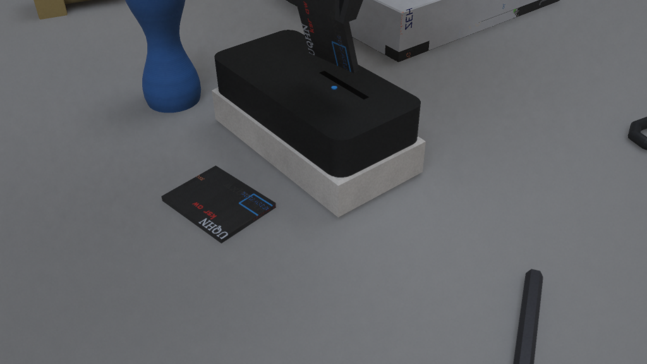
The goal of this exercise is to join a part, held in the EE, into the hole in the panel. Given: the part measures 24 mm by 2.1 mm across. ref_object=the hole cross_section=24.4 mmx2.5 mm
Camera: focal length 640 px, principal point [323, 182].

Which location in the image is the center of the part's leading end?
[333, 61]
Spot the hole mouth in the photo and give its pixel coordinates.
[343, 84]
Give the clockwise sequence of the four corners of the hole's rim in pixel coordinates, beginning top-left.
[318, 72], [324, 70], [369, 97], [363, 99]
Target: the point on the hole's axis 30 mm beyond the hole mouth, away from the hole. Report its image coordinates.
[344, 1]
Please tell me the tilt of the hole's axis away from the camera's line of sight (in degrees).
61°
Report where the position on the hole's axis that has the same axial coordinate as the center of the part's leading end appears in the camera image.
[343, 55]
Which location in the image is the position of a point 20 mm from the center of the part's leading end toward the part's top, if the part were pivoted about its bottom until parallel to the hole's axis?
[333, 4]
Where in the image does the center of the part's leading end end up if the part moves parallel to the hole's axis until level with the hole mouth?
[333, 91]
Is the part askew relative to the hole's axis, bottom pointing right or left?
right
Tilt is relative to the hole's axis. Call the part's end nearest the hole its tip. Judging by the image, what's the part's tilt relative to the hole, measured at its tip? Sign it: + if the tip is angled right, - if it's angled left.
12°
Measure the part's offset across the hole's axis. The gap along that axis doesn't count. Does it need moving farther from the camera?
Yes.
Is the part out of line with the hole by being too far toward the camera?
Yes
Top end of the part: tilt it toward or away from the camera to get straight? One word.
away
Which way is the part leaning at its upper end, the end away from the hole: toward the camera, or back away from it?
Toward the camera
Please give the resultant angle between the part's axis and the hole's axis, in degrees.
12°
